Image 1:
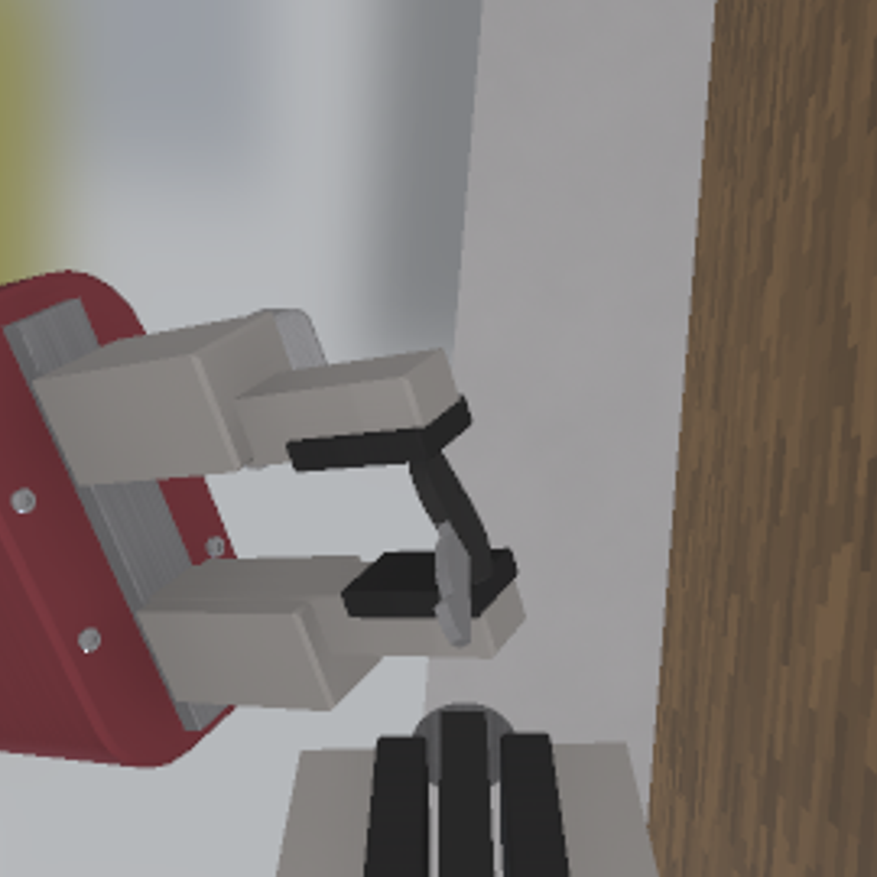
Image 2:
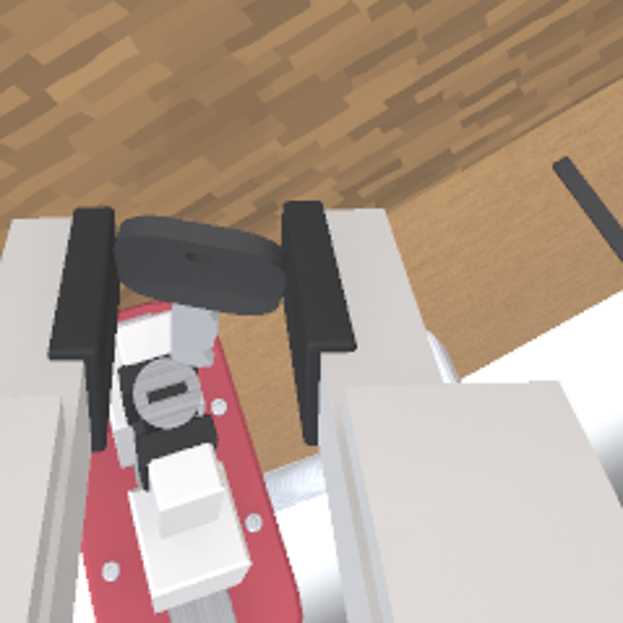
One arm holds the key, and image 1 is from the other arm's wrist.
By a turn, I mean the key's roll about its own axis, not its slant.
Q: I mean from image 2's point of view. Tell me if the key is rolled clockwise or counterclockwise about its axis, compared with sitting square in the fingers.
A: Clockwise

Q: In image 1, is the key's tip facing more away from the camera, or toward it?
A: Toward

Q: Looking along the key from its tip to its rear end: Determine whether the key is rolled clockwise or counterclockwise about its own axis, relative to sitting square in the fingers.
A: Counterclockwise
